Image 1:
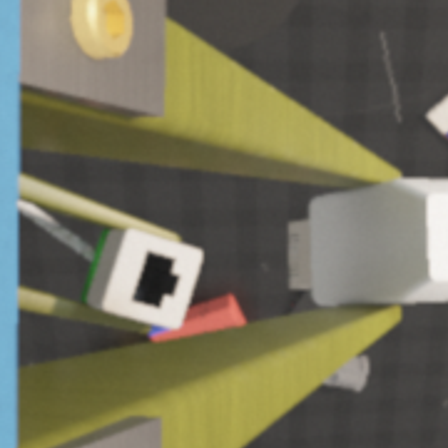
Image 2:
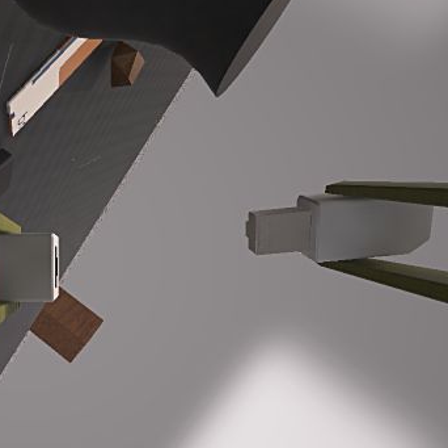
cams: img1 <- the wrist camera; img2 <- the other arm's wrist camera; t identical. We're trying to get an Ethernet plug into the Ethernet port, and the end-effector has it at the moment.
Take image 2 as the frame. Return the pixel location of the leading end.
(252, 233)

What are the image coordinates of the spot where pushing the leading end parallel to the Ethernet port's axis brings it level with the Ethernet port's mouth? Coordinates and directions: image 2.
(58, 234)

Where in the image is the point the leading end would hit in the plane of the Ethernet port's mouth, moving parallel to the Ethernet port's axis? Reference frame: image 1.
(203, 249)

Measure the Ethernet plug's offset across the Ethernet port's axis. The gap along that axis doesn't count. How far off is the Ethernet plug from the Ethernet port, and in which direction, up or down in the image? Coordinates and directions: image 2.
9.7 mm up

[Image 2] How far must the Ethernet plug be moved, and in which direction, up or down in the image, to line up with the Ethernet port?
9.7 mm down

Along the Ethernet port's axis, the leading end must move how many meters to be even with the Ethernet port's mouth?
0.0570 m

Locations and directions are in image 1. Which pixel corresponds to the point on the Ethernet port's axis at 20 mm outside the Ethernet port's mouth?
(180, 284)

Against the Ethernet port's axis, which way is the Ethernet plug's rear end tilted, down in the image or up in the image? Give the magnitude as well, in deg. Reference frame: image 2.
up, 5.4°

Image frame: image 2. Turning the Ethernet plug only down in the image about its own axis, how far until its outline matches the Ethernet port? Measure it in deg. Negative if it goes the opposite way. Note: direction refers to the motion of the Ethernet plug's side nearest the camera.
-17.5

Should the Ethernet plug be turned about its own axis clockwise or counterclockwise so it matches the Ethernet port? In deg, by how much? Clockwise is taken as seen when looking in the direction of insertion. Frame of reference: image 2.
clockwise, 17.5°

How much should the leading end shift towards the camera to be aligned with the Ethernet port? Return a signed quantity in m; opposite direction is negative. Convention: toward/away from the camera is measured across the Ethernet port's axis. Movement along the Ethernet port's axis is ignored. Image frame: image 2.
0.0091

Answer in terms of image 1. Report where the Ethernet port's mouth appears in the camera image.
(153, 279)

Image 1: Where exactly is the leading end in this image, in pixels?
(305, 255)

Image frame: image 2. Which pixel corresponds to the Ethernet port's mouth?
(55, 267)

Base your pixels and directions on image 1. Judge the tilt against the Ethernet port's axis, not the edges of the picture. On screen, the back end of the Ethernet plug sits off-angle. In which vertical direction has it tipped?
Up

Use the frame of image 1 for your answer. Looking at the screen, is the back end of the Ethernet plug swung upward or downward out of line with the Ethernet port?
upward
